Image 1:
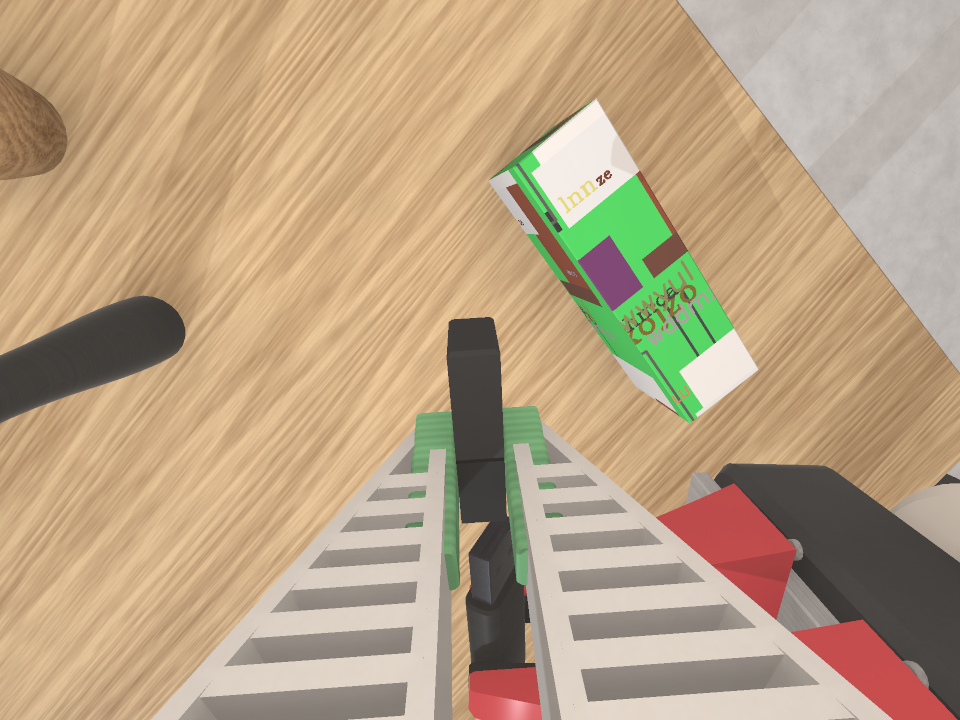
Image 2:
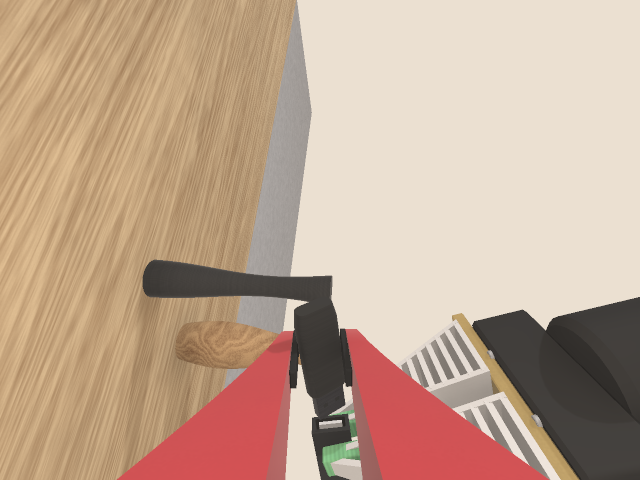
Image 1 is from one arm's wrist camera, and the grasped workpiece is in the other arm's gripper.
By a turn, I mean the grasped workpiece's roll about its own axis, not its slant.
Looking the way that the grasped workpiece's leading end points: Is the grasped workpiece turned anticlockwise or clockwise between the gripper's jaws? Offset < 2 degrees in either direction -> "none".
Anticlockwise
